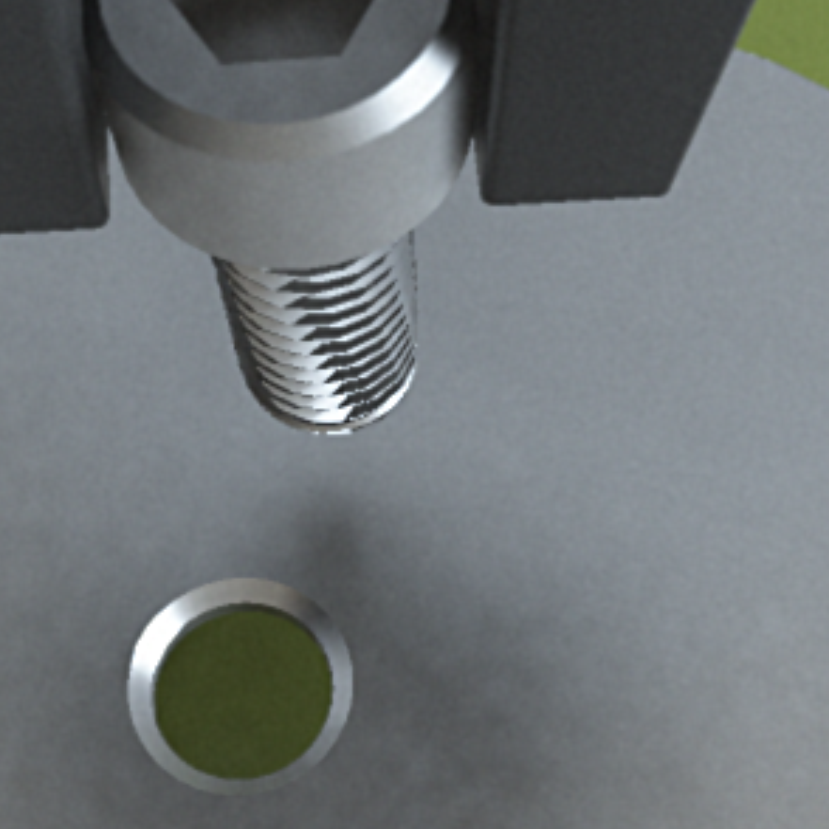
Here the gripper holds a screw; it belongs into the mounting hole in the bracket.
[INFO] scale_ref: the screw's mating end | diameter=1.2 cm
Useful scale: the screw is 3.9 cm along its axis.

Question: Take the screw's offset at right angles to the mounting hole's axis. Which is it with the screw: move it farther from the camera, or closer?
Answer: Move it closer to the camera, 16 mm.
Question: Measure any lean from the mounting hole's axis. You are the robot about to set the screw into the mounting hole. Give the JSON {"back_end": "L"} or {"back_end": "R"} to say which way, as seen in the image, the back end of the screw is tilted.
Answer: {"back_end": "L"}
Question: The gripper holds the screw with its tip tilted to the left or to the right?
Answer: The tip is tilted to the right.
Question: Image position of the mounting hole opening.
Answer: x=241, y=683
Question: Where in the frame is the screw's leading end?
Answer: x=329, y=356
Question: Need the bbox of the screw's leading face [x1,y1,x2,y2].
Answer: [242, 280, 416, 436]
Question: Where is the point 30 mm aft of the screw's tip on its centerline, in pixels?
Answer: x=292, y=94
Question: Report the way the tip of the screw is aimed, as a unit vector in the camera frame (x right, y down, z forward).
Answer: [-0.01, 0.44, 0.90]
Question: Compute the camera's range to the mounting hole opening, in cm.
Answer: 12.9 cm
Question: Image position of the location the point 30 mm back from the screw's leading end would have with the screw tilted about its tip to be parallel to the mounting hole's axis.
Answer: x=320, y=91
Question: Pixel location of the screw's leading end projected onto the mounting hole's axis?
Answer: x=224, y=601
